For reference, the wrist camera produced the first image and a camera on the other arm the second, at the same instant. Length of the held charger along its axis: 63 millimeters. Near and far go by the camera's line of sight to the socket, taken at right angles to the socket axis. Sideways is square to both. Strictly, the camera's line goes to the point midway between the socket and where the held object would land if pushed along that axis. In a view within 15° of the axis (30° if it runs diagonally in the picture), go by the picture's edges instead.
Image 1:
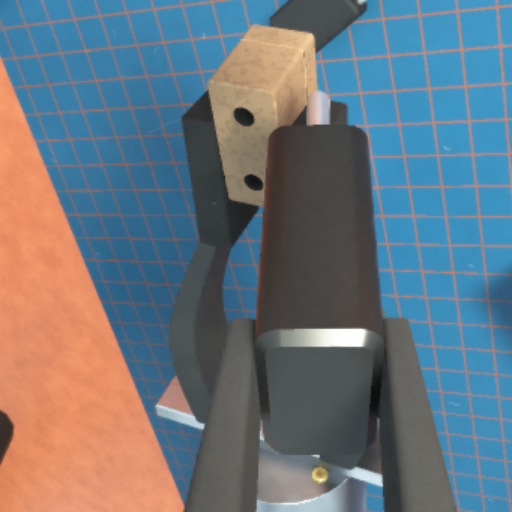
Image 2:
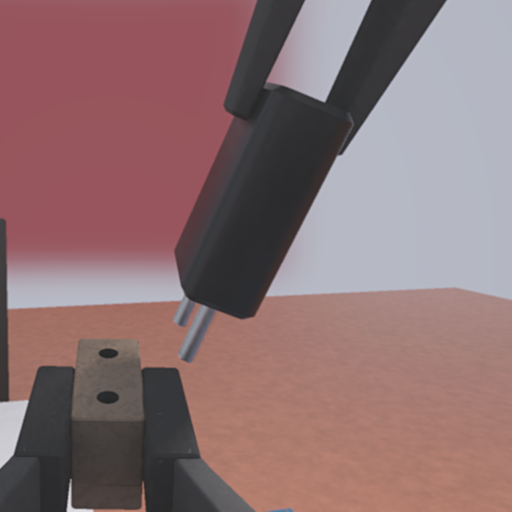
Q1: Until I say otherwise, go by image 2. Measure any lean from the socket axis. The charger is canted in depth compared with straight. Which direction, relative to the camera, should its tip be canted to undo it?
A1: Away from the camera

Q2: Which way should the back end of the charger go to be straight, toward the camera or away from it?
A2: Toward the camera, by 2.5°.

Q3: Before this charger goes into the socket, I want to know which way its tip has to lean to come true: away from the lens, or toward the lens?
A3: Away from the lens

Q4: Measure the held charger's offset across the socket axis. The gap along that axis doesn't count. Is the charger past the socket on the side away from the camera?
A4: Yes

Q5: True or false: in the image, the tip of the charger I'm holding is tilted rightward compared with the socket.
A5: False

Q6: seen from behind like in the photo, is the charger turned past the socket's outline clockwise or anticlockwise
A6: clockwise

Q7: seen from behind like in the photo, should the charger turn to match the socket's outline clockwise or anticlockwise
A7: anticlockwise

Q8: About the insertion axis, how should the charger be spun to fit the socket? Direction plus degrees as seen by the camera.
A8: CCW 2.5°

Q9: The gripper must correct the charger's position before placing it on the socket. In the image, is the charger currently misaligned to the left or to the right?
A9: To the right
